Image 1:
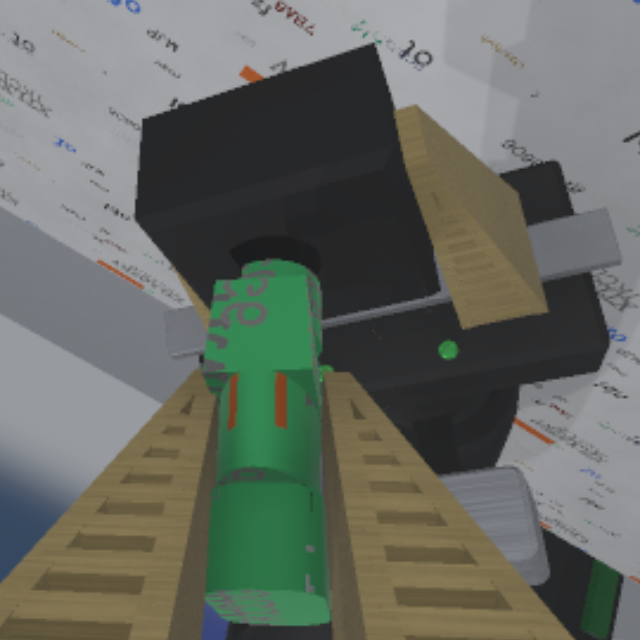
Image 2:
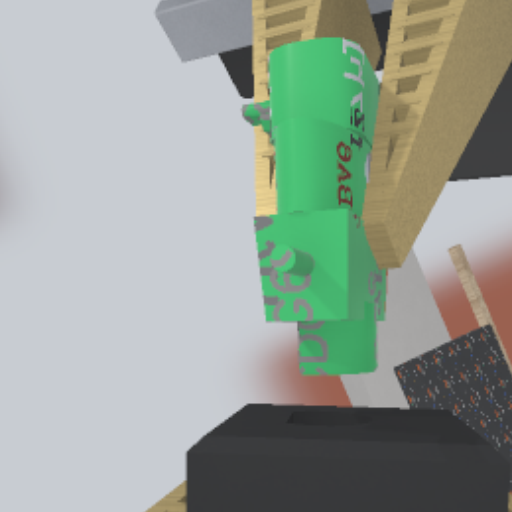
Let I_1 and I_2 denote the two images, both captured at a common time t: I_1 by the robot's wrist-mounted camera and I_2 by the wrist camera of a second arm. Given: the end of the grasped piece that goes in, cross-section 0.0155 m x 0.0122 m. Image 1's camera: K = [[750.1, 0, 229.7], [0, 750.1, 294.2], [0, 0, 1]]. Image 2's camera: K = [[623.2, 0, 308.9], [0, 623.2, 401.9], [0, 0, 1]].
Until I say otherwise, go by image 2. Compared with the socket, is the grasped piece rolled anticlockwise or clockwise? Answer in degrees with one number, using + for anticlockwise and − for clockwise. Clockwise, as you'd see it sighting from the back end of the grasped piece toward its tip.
-13.4

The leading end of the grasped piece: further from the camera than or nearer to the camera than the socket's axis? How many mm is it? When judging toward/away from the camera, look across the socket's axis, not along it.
Further, 4.8 mm

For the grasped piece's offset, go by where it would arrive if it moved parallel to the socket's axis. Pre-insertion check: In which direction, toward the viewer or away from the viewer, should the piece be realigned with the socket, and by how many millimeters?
Toward the viewer, 4.8 mm

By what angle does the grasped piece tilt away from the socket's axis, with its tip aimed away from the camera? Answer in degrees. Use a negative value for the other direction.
-0.1

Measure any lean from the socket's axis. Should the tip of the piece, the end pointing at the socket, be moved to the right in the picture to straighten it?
No
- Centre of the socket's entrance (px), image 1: (272, 266)
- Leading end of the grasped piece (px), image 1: (273, 285)
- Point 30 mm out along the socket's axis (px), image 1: (279, 422)
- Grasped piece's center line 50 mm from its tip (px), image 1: (270, 604)
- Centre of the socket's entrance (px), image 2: (321, 417)
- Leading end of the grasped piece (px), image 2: (333, 371)
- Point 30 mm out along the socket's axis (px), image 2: (326, 239)
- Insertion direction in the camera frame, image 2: [-0.02, 0.99, 0.12]
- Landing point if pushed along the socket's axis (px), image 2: (332, 414)
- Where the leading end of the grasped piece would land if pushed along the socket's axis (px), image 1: (271, 248)

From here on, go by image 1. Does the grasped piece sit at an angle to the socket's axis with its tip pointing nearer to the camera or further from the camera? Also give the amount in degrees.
Nearer, 0.9°
